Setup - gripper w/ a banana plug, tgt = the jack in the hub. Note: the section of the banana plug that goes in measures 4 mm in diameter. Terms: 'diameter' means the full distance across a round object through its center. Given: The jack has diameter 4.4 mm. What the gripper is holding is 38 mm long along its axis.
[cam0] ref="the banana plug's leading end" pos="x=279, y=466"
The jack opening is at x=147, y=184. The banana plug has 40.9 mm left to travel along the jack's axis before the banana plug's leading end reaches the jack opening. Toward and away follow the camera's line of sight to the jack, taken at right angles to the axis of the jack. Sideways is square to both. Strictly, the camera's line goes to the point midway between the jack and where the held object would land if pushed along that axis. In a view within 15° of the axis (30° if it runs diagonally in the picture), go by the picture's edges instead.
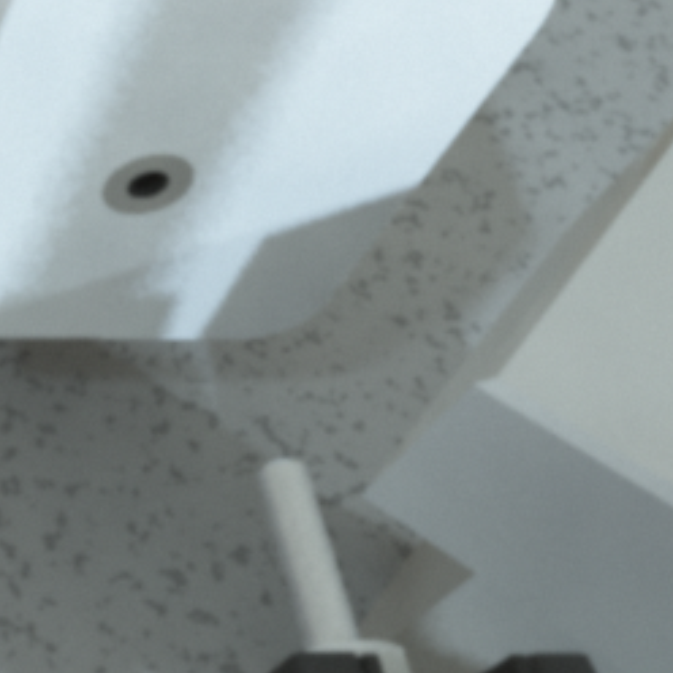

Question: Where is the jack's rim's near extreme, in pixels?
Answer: x=143, y=172

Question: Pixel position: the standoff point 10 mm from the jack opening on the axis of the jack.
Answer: x=167, y=256

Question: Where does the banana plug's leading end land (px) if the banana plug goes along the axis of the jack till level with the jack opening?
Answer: x=177, y=124

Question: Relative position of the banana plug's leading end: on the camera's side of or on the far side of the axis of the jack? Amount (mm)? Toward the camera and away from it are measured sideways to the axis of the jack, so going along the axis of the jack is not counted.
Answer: camera's side, 8 mm

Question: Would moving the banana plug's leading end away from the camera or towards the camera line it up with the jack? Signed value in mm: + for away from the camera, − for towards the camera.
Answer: 8

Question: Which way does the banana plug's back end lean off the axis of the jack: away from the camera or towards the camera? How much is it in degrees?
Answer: away, 0.6°

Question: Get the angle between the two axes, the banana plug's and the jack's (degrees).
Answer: 0.6°
